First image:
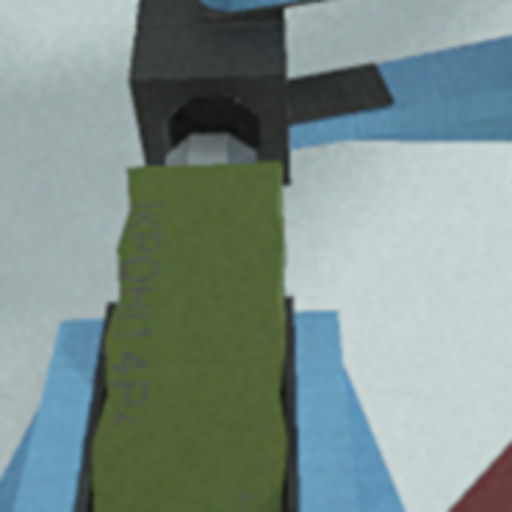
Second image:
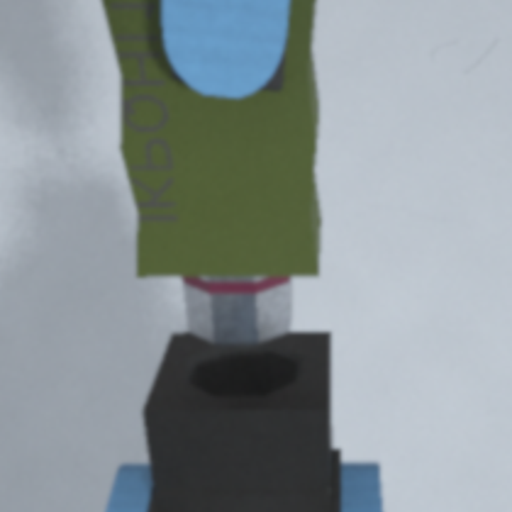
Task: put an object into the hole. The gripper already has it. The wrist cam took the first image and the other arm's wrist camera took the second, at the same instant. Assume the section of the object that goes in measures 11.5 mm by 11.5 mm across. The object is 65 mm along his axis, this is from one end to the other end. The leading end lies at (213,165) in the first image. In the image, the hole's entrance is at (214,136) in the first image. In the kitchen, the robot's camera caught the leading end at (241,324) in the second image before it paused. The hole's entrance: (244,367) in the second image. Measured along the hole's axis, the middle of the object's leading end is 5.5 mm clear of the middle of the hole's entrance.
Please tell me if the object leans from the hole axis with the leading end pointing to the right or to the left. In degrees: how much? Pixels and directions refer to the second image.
0°
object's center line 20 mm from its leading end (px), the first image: (208,284)
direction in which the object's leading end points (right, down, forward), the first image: [-0.03, -0.76, 0.64]
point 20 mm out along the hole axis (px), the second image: (232,197)
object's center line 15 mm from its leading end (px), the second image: (233,192)
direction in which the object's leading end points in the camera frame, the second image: [0.01, 0.86, 0.51]
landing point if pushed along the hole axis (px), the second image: (244,367)
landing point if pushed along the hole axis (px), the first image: (214,136)
